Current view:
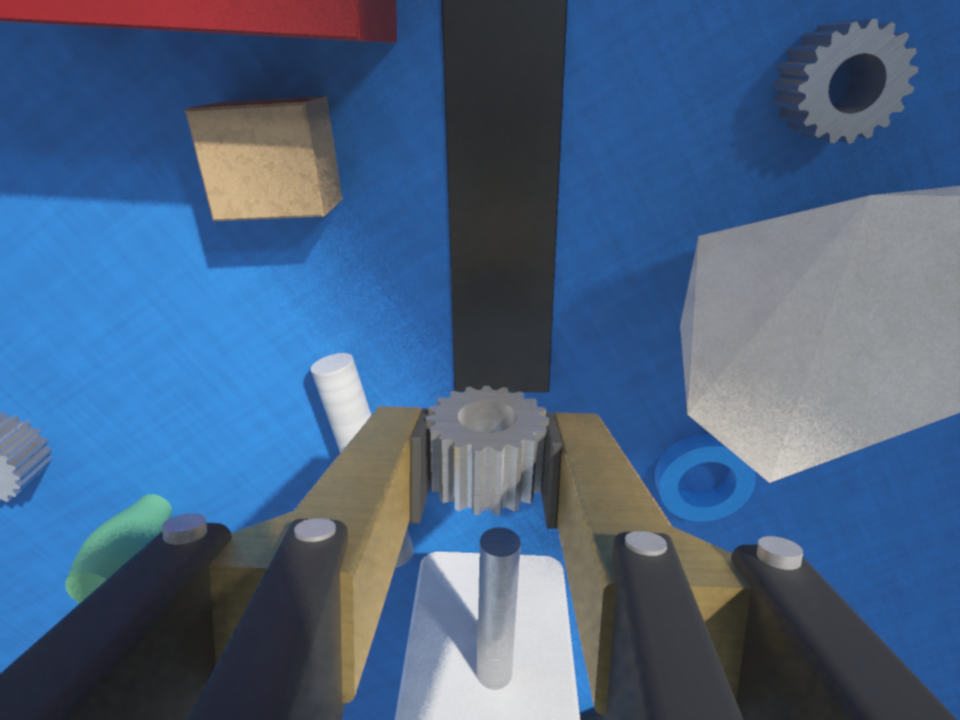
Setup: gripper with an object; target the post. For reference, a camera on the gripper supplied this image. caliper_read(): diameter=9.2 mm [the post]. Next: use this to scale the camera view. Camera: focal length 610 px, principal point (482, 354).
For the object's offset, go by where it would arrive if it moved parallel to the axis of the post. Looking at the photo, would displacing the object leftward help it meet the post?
No

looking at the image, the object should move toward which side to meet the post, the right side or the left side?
the right side

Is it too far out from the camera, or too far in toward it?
Too far in toward the camera, 1.3 mm.

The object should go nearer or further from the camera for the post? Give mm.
Further, 1.3 mm.

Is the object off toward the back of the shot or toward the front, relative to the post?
Toward the front
